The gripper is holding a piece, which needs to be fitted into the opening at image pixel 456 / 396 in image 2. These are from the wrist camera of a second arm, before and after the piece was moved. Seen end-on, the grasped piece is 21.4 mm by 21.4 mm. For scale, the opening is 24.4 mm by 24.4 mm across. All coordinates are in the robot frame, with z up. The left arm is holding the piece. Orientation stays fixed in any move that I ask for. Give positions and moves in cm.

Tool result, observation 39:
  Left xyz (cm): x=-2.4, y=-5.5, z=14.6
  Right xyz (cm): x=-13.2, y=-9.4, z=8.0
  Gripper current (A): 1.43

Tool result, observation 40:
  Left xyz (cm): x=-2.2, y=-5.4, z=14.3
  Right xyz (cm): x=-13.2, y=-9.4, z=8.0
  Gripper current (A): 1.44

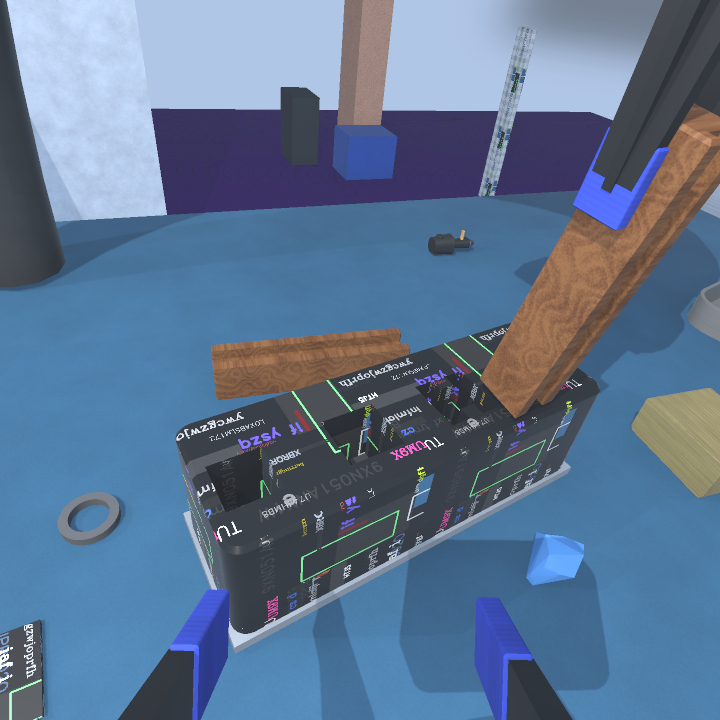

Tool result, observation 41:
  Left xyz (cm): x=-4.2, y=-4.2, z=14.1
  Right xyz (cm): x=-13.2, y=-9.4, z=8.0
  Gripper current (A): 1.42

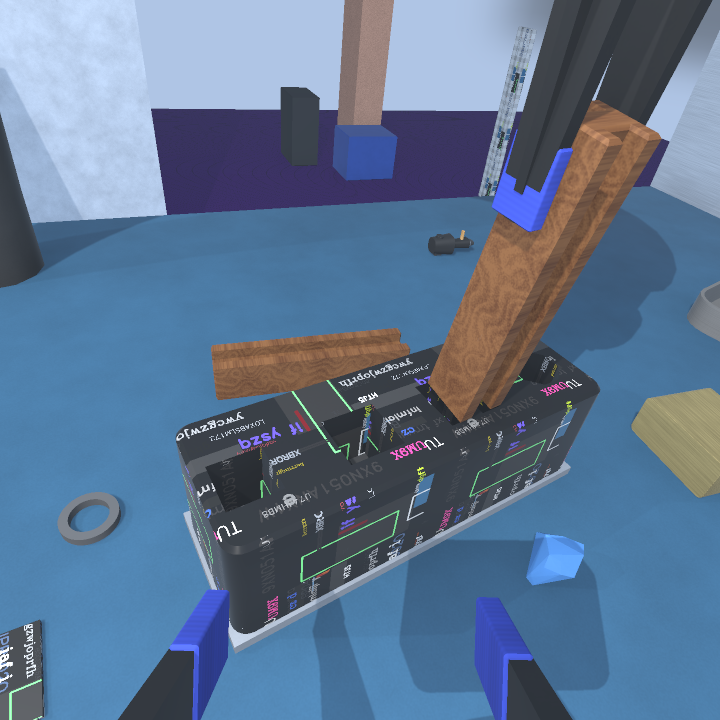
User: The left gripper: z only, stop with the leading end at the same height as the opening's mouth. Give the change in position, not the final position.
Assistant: x=0.0, y=0.0, z=-0.2
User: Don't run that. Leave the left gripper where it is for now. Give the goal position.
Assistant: x=-4.2, y=-4.2, z=14.1
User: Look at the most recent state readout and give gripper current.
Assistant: 1.42 A
